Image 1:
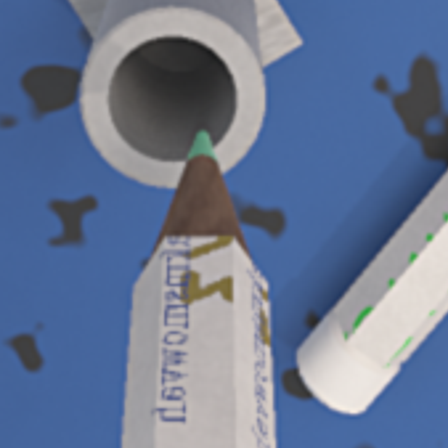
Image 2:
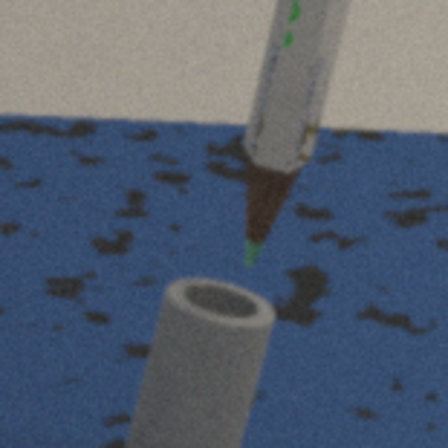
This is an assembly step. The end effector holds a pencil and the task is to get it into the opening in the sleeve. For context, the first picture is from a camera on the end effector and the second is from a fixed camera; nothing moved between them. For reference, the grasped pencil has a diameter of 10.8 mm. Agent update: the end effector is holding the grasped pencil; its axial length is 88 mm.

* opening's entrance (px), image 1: [172, 99]
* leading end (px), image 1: [202, 136]
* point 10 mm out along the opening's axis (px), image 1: [169, 128]
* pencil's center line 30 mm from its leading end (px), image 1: [199, 350]
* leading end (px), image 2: [248, 265]
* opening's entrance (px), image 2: [221, 300]
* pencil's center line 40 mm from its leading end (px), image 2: [300, 56]
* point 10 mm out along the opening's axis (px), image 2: [236, 243]
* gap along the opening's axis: 7.6 mm
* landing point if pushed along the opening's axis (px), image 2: [237, 309]
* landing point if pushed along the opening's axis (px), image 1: [203, 113]
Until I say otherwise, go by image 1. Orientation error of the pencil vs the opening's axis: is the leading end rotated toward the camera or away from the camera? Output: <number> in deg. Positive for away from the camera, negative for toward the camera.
-16
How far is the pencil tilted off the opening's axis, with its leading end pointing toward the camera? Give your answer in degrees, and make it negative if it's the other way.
16
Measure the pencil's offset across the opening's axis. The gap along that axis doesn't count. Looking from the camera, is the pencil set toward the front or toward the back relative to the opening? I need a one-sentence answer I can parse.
It is set toward the back.
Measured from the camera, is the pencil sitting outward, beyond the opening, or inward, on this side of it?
Outward
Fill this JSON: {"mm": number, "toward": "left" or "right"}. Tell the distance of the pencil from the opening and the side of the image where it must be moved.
{"mm": 3.1, "toward": "left"}
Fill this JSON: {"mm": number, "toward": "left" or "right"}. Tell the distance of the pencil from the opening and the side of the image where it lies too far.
{"mm": 3.1, "toward": "right"}
